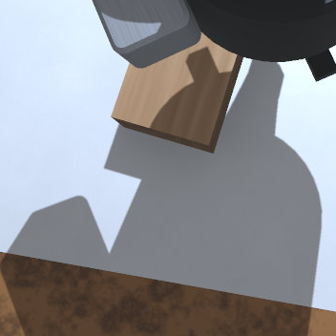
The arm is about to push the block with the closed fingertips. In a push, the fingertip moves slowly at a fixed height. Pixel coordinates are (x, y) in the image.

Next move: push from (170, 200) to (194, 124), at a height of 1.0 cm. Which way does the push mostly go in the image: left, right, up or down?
up

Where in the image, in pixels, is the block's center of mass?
(182, 81)

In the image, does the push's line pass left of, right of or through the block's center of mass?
Right of it

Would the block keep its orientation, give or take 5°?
No
